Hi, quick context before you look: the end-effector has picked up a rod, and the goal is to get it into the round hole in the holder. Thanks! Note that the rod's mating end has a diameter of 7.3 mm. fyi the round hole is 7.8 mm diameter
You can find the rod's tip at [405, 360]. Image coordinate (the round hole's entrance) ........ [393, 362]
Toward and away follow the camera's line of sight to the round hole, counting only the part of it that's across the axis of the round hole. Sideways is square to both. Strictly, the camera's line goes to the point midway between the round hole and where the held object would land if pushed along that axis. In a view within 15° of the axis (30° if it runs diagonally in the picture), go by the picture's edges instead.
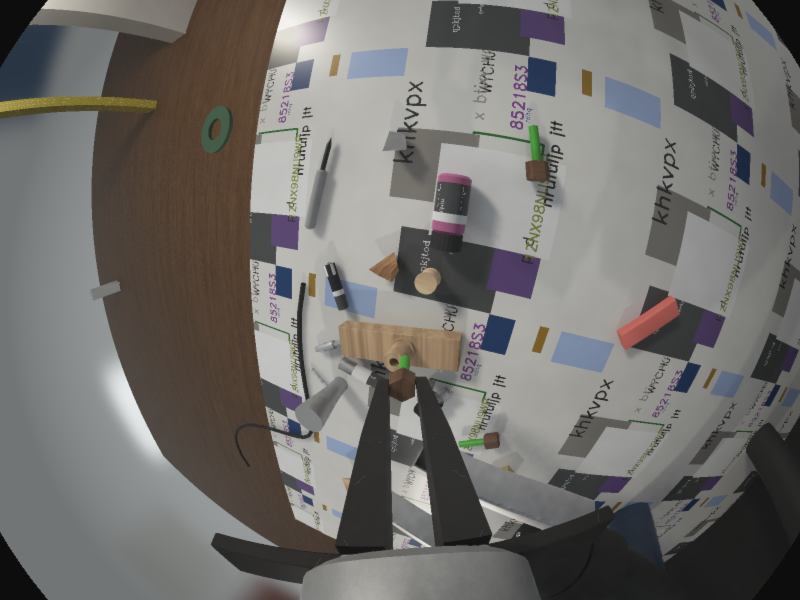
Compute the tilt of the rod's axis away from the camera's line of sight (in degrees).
26 degrees
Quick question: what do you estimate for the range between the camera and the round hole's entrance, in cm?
22.8 cm
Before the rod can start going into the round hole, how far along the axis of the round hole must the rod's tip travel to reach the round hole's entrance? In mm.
13 mm
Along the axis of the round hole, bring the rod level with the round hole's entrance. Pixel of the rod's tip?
[410, 351]
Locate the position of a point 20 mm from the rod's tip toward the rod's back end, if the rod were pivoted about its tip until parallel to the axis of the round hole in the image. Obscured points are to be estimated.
[395, 374]
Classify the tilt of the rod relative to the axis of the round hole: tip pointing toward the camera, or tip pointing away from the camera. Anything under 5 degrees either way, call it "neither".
away
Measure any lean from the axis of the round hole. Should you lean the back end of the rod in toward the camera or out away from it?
away
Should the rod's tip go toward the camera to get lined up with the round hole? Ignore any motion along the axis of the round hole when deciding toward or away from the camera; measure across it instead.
no
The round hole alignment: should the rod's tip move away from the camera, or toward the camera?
away
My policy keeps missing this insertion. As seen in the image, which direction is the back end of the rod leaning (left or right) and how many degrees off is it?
Right, 11 degrees
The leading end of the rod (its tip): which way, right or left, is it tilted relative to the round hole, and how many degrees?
Left, 11°
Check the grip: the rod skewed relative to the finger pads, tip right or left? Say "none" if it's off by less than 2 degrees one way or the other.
right
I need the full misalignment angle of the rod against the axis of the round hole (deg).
16 degrees
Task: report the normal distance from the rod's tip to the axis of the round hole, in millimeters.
18 mm
